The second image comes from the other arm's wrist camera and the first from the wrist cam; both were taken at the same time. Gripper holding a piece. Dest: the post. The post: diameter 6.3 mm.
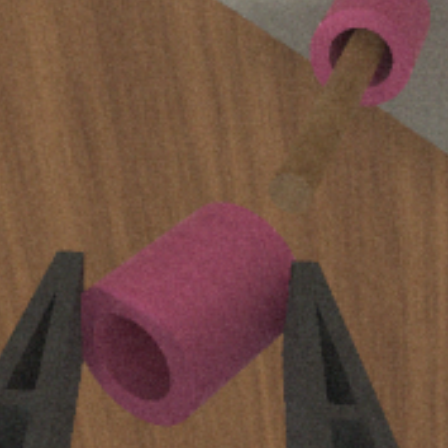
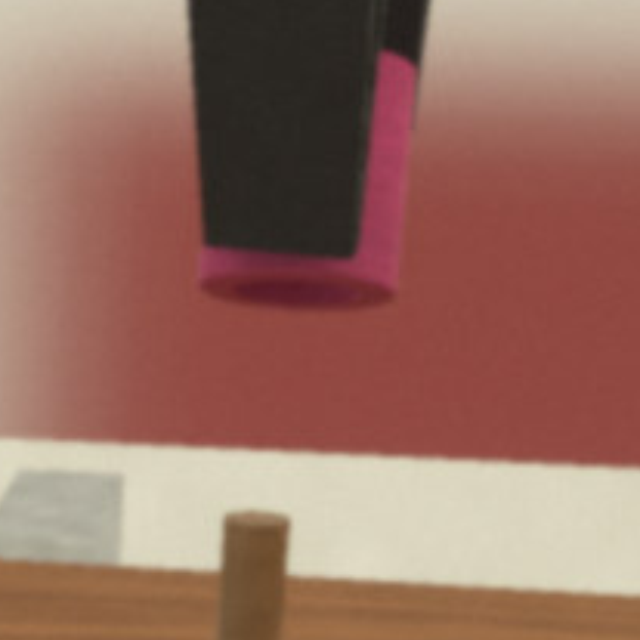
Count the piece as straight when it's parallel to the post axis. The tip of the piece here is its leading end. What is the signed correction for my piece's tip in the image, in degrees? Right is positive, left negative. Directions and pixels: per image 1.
-17°
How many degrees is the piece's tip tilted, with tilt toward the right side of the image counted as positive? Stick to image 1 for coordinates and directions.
17°
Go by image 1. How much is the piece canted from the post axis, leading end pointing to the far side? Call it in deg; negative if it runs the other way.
-9
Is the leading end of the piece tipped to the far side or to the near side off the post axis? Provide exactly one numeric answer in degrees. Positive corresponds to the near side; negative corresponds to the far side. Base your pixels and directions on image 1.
+9
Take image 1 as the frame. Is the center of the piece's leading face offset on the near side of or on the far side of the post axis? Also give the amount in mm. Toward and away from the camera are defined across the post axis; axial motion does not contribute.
near side, 2 mm
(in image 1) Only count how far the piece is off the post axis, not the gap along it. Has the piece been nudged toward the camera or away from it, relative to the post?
Toward it
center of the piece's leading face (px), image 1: (244, 267)
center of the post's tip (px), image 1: (290, 193)
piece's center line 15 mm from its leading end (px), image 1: (164, 332)
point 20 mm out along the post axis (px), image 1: (247, 275)
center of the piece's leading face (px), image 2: (295, 292)
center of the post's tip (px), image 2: (256, 518)
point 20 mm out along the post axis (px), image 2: (271, 307)
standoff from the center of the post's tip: 22 mm
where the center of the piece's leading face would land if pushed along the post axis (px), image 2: (279, 520)
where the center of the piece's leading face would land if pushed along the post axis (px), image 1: (291, 179)
